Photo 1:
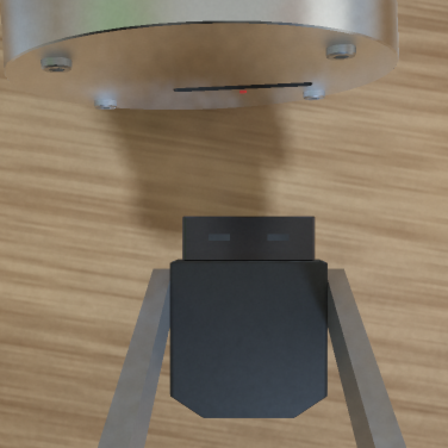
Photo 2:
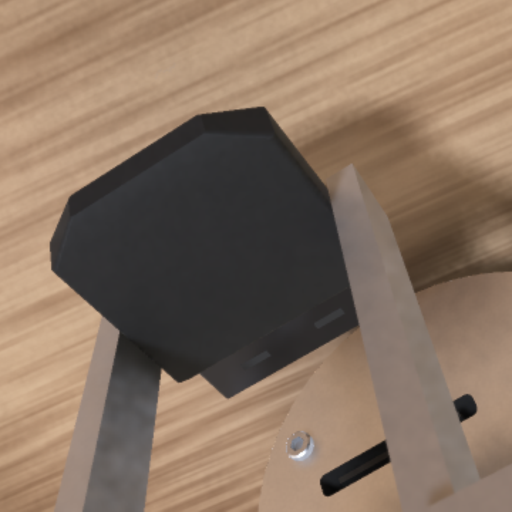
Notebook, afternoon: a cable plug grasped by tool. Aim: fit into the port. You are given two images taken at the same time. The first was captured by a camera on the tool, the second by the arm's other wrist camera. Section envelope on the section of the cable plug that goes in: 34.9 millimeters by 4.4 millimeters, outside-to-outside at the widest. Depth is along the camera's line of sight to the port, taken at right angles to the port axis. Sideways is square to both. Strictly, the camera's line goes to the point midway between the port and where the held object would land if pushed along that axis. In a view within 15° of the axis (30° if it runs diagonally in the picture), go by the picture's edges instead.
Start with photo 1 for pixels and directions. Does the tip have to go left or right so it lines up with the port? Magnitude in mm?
Right, 0.1 mm
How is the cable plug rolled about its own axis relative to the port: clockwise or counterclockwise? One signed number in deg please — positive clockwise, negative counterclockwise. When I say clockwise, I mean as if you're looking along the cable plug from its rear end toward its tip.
0
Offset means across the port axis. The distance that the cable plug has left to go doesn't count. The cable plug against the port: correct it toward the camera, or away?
toward the camera
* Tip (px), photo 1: (248, 216)
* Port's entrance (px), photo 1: (243, 87)
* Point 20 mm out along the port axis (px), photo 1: (246, 165)
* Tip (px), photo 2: (304, 346)
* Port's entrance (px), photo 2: (396, 445)
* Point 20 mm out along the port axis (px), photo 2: (346, 399)
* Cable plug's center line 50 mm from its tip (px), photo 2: (146, 177)
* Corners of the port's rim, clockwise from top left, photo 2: (318, 477), (470, 391), (479, 412), (324, 499)
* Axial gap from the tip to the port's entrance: 33.1 mm
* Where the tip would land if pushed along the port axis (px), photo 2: (389, 427)
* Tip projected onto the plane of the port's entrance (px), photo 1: (242, 90)
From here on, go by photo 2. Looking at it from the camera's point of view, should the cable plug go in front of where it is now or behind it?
front
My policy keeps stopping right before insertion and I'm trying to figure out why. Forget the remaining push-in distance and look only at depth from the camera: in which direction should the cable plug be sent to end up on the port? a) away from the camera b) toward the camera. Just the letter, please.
b
